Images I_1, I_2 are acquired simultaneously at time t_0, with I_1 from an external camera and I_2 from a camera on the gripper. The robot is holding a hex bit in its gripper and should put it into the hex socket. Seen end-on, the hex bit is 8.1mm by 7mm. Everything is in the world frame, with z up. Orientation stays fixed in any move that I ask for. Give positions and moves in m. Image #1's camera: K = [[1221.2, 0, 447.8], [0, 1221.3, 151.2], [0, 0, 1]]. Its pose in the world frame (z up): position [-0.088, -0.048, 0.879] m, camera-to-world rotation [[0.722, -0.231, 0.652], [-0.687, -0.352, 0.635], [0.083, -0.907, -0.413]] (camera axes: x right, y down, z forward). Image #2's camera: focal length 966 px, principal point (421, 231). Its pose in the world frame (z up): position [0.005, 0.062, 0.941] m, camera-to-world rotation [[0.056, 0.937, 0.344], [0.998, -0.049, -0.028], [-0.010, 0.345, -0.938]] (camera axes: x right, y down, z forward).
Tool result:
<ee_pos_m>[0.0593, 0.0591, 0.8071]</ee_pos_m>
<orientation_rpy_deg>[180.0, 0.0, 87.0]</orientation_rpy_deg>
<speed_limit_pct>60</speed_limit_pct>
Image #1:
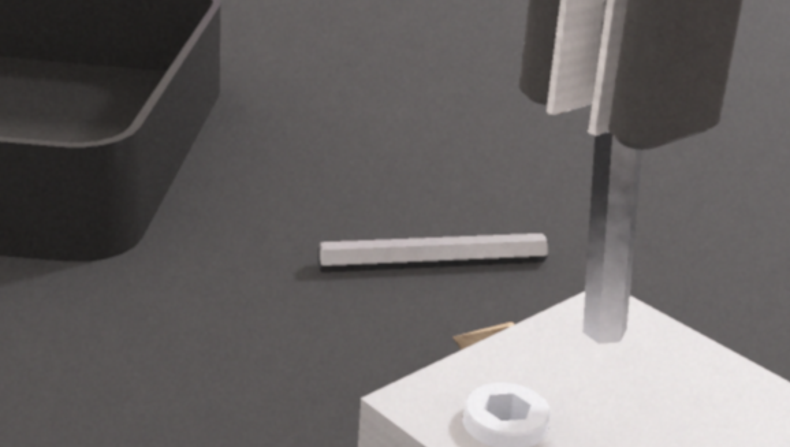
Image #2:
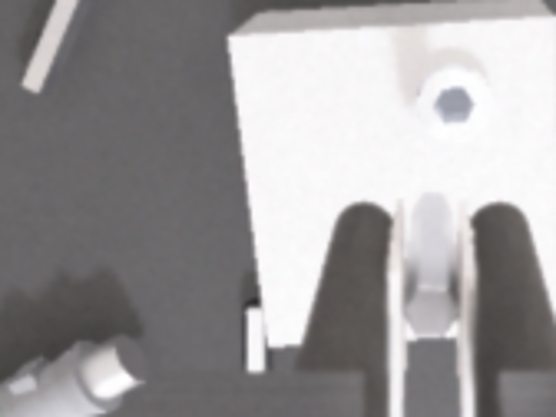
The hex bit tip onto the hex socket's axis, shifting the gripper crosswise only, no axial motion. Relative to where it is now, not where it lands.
[-0.0177, 0.0053, 0.0000]
